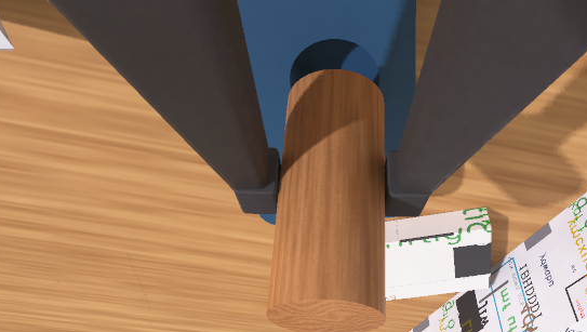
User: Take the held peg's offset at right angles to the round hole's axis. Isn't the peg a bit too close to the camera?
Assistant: Yes
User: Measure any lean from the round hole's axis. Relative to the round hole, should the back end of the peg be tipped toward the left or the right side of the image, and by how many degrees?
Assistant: Toward the right side, 2 degrees
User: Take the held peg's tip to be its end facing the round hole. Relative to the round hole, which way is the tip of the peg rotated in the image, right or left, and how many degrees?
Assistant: Right, 2 degrees
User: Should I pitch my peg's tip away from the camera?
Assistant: Yes.
